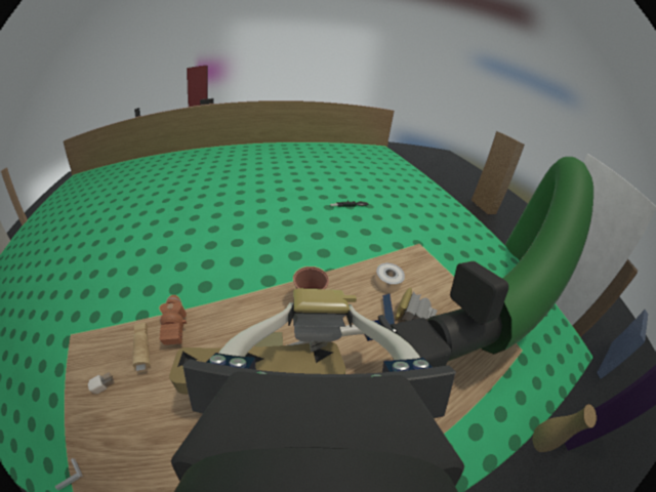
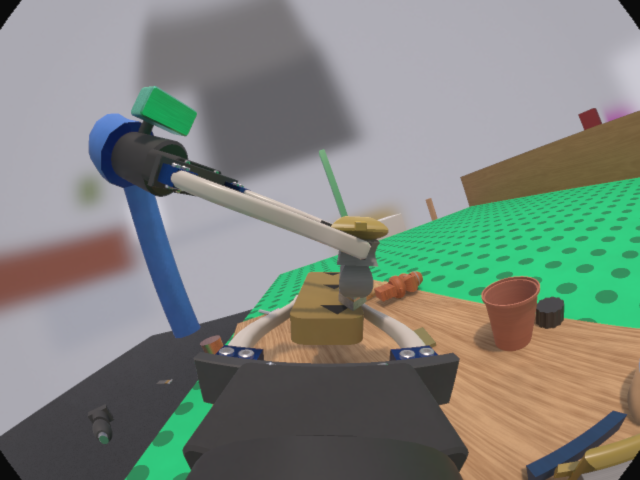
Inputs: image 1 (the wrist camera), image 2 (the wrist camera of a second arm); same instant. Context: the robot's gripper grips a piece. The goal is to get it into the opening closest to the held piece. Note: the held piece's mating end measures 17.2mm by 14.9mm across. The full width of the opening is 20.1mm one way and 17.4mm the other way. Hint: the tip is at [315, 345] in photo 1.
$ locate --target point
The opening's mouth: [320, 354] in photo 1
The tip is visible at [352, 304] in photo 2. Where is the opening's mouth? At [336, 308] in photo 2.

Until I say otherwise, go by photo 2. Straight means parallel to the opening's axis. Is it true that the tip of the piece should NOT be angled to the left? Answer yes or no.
yes

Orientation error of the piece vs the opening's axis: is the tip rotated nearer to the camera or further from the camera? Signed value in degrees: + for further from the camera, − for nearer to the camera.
5

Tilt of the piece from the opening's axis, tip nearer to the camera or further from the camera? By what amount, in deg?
further, 5°

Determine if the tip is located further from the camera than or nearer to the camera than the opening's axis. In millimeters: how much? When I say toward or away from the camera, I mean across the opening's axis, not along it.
further, 3.4 mm

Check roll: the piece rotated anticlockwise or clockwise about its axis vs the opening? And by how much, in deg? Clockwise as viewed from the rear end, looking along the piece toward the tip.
clockwise, 4°
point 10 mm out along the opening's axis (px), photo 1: [320, 345]
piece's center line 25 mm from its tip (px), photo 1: [318, 322]
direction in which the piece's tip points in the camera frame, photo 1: [-0.11, 0.95, 0.31]
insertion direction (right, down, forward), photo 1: [-0.03, 0.93, 0.36]
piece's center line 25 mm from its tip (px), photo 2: [355, 264]
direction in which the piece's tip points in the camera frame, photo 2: [-0.03, 0.99, 0.12]
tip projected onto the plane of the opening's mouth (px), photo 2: [352, 306]
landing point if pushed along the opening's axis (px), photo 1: [315, 346]

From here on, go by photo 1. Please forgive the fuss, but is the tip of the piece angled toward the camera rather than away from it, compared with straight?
Yes

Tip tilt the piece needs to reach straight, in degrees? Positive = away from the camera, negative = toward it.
+3°
